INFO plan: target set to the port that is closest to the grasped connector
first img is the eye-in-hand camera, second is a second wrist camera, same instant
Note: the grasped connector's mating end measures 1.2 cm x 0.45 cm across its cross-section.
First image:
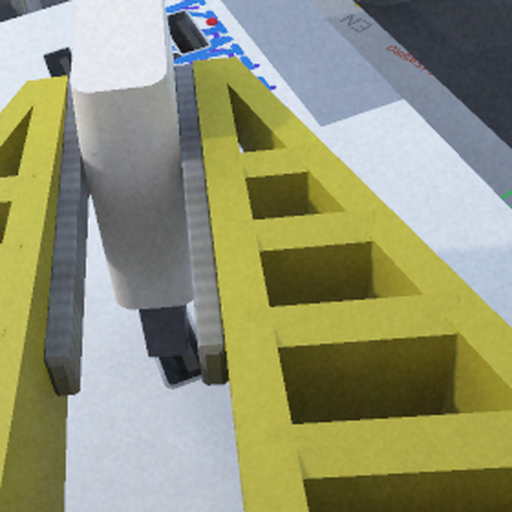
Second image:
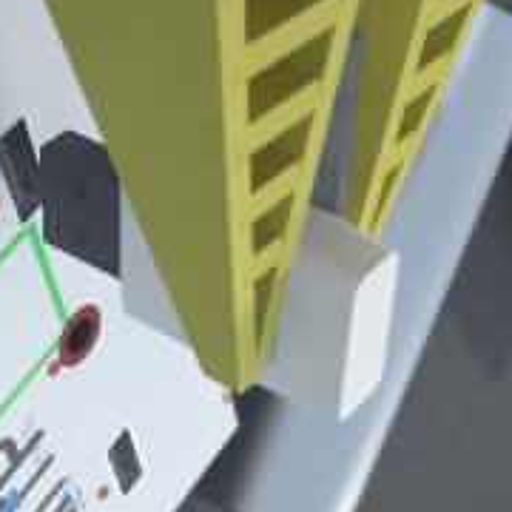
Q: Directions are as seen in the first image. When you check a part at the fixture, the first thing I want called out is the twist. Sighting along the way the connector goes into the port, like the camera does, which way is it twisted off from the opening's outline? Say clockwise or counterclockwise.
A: clockwise
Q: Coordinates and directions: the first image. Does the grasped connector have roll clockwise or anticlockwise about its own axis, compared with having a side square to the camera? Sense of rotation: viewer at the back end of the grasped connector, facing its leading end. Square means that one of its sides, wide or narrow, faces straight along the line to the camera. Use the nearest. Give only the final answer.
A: clockwise
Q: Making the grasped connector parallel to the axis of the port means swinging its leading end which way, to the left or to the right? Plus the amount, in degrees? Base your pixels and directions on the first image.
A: right, 2°
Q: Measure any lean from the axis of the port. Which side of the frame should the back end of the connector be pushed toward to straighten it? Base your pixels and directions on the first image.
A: Left
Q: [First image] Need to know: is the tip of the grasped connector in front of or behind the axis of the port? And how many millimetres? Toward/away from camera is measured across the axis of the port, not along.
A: 0.0 mm
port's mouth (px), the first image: [172, 334]
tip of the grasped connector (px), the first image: [166, 311]
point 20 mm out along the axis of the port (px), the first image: [145, 218]
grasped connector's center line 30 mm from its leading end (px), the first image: [131, 104]
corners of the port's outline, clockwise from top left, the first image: [136, 300], [174, 287], [211, 371], [169, 386]
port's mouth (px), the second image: [22, 171]
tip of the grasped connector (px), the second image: [54, 185]
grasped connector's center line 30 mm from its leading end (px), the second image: [296, 302]
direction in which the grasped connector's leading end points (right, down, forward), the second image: [-0.82, -0.42, 0.38]
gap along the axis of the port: 4.4 mm
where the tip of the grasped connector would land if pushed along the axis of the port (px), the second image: [22, 171]
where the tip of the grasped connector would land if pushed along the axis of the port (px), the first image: [172, 334]
